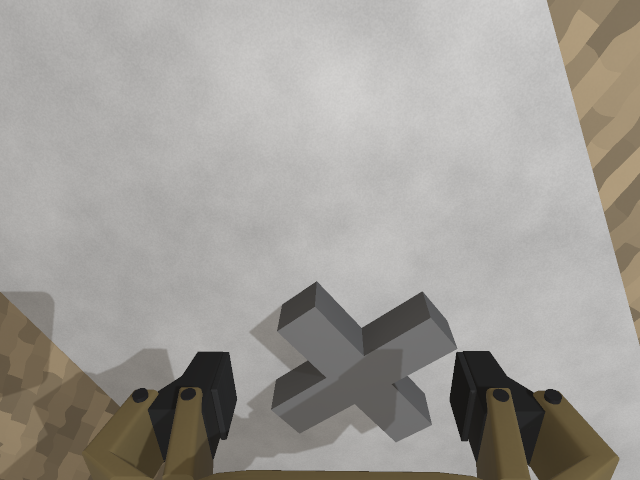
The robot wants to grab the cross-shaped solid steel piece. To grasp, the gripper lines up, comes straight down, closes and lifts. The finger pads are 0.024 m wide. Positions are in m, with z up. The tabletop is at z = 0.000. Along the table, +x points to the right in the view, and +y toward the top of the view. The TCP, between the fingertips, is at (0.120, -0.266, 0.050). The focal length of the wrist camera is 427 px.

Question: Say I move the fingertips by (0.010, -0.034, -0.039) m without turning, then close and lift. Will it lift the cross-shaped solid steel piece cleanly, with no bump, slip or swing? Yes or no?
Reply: Yes

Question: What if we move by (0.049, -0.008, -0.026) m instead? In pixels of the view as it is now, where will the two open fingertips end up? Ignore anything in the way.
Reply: (363, 348) and (553, 347)

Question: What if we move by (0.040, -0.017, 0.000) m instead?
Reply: (340, 410) and (552, 411)

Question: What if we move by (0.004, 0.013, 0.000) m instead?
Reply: (242, 347) and (469, 346)
